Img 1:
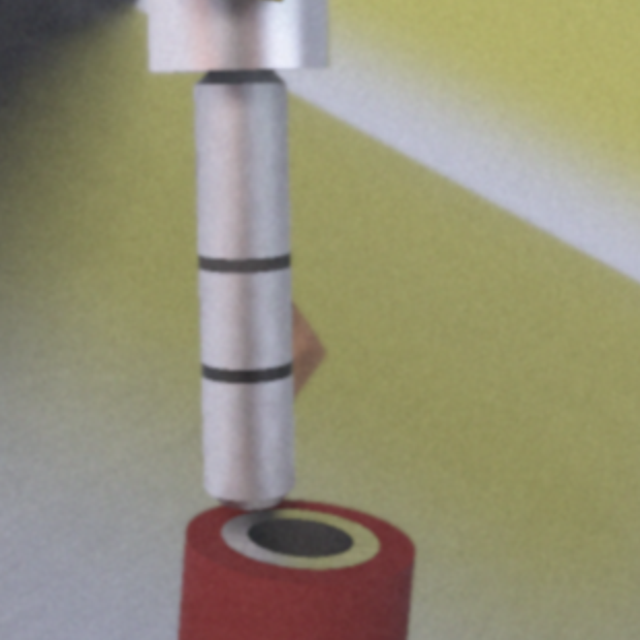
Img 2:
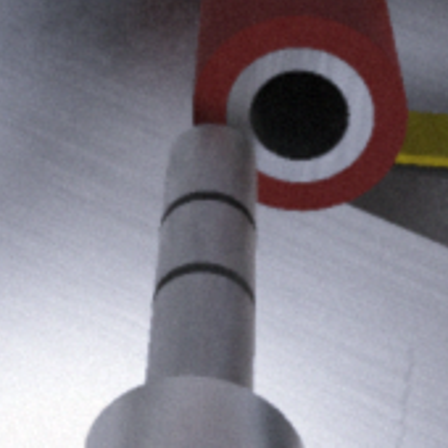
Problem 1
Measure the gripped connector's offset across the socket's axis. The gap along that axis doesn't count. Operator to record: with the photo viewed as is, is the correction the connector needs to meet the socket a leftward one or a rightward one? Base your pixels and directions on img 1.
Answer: Rightward
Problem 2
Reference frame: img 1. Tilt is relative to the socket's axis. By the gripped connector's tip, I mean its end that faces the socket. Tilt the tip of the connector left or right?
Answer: Left
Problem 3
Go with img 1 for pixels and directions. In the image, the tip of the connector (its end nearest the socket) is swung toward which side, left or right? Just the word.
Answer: right
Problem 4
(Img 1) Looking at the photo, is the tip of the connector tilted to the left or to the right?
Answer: To the right.
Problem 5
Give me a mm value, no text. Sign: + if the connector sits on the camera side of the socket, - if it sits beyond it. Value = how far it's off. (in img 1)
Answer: -5.8
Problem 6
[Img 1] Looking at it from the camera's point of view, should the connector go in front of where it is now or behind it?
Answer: front
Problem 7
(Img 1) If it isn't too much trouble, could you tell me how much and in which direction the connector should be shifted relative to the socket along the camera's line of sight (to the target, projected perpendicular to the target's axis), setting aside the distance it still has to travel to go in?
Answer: 5.8 mm toward the camera
